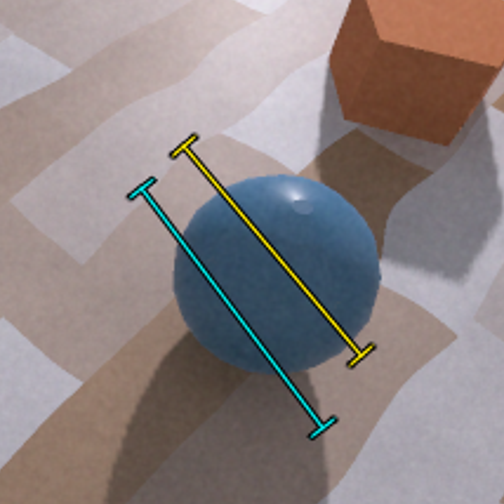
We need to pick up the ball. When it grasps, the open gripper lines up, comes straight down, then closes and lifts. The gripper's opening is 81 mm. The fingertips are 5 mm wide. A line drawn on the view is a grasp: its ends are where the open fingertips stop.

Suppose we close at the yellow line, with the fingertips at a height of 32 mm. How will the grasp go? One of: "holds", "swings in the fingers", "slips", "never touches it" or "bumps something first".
holds
